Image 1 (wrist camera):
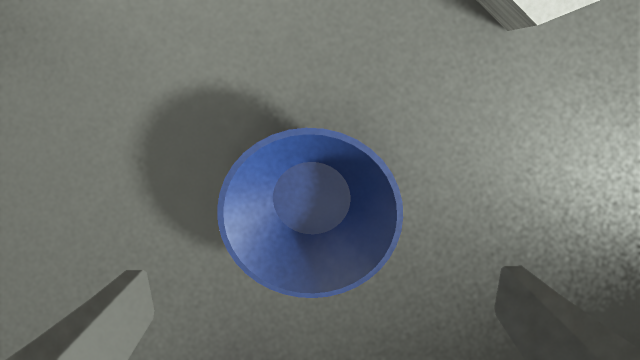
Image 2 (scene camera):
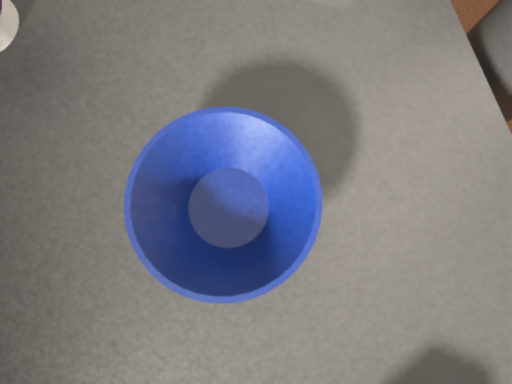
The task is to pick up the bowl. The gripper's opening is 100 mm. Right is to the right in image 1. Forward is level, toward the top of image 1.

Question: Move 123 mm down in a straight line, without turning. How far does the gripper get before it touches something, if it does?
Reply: About 96 mm
